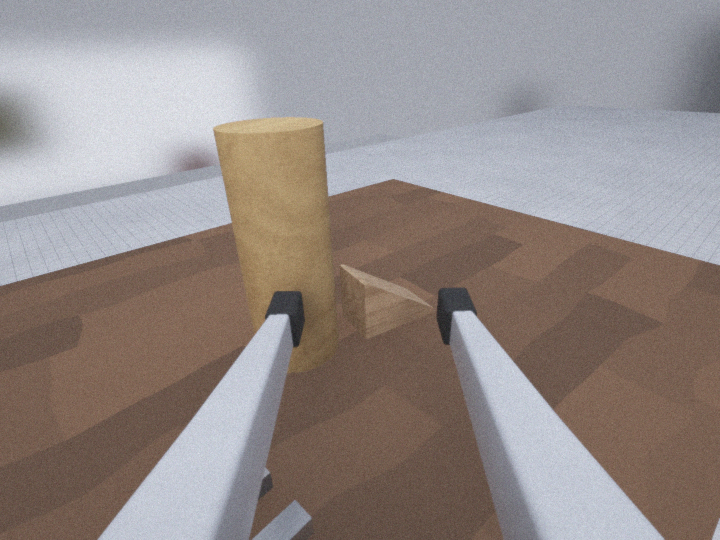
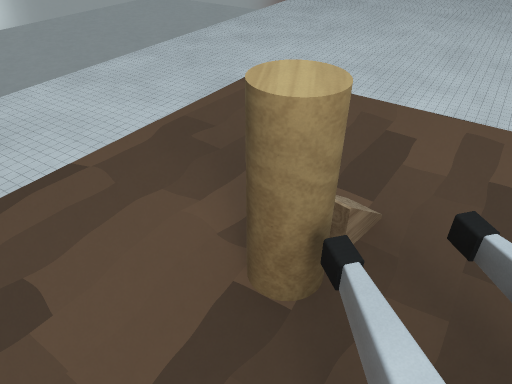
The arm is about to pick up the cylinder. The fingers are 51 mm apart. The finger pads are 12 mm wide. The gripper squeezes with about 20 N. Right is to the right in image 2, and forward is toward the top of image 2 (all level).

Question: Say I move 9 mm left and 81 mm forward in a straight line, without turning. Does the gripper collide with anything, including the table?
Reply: Yes.
